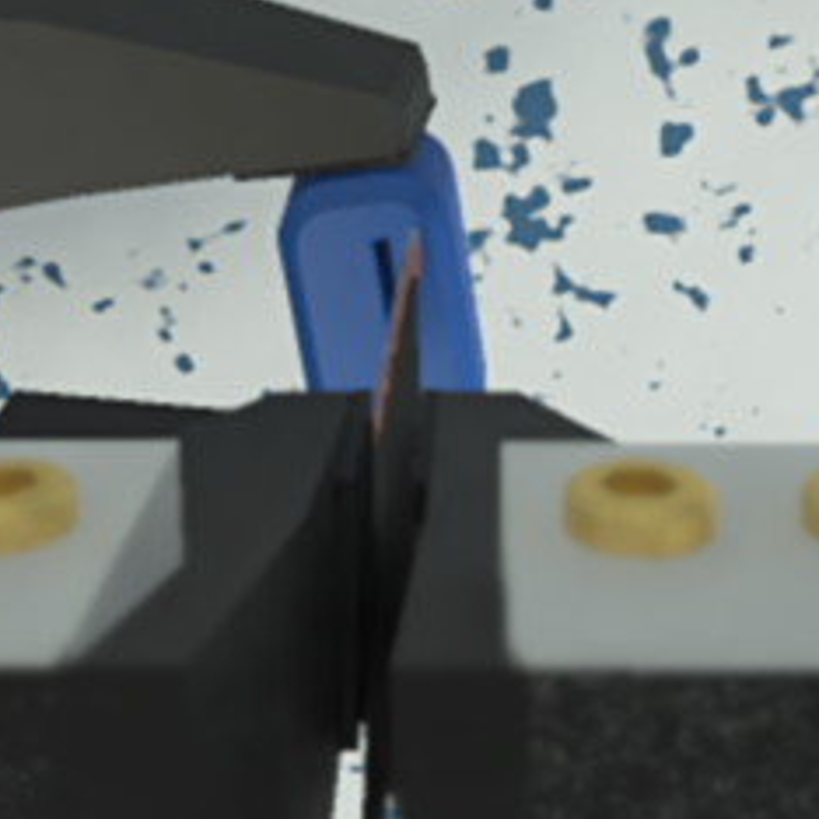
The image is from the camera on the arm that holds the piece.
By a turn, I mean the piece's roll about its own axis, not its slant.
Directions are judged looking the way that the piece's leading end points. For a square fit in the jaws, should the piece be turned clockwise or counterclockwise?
counterclockwise
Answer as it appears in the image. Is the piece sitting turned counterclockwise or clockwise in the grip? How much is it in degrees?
clockwise, 12°
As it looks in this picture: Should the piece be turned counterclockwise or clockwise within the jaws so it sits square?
counterclockwise
